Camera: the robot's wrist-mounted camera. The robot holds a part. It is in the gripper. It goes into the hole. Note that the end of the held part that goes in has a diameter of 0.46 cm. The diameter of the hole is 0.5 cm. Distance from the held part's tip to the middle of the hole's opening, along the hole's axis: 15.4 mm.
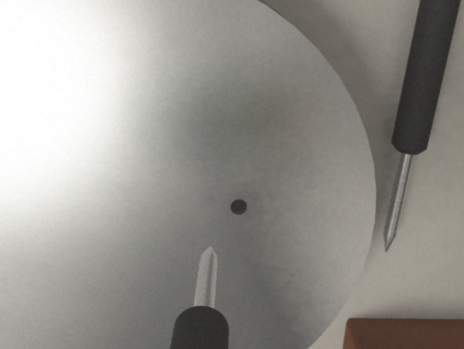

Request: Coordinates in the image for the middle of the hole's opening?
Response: x=238, y=207
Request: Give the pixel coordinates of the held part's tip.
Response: x=210, y=247
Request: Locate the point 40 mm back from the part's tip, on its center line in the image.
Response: x=201, y=331
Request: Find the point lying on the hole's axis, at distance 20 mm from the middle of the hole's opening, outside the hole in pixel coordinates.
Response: x=243, y=238
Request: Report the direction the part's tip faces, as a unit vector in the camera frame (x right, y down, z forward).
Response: [-0.01, -0.34, 0.94]
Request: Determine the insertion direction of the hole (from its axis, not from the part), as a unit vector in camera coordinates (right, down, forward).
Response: [-0.07, -0.37, 0.93]
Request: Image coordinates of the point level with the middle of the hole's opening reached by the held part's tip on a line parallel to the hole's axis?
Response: x=209, y=222
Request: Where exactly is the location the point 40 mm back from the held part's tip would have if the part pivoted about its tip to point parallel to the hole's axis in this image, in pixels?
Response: x=213, y=337
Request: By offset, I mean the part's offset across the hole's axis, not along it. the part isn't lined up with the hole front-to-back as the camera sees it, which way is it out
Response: back, away from the camera
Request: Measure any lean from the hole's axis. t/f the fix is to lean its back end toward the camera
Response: false
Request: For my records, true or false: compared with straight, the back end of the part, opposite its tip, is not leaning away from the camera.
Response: True
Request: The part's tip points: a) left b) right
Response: b
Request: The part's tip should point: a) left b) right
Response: a
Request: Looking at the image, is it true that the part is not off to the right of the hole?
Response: Yes
